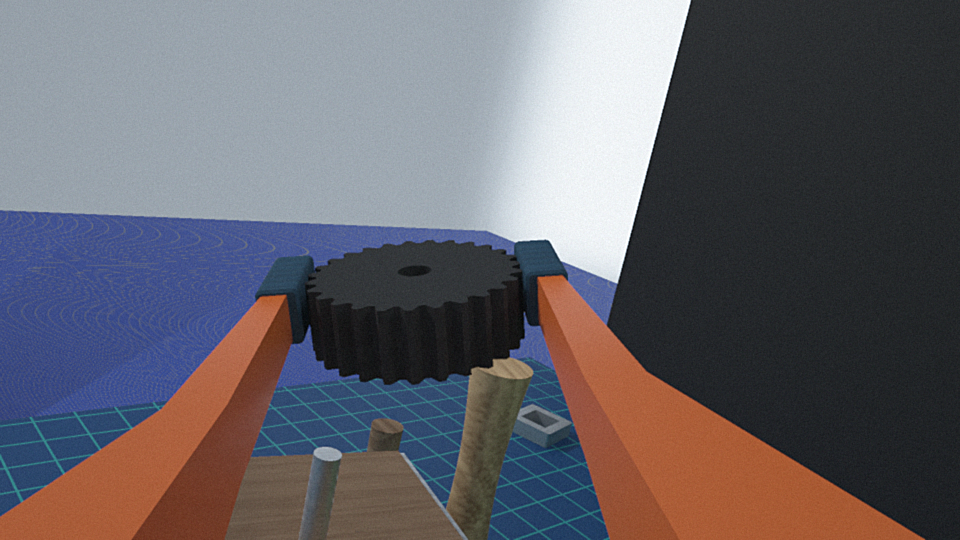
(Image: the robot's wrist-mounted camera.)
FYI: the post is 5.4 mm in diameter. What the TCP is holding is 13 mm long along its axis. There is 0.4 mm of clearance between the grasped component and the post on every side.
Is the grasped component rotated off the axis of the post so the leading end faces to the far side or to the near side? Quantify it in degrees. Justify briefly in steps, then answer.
If it were straight, the grasped component would be seen about 71° from end-on
It's seen about 67° from end-on
Its tail end leans 71 - 67 = 4° to the near side, so its leading end points to the far side
=> far side, 4 degrees

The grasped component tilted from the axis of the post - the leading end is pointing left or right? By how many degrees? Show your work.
Leading end at (420, 336)
10 mm back along its center line: (415, 286)
If it were straight, that would be at (430, 285)
The difference has a component of 14.2 px left
At about 5.47 px/mm, that's 14.2 / 5.47 = 2.6 mm
Its tail end leans asin(2.6 / 10) = 15° that way, so its leading end points right
=> right, 15 degrees

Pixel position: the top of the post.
(327, 453)

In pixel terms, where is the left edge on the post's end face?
(313, 451)

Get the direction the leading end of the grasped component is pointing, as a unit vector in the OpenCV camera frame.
[0.05, 0.95, 0.32]

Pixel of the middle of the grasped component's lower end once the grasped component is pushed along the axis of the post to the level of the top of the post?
(393, 466)

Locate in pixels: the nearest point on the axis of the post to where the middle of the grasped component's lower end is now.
(351, 323)
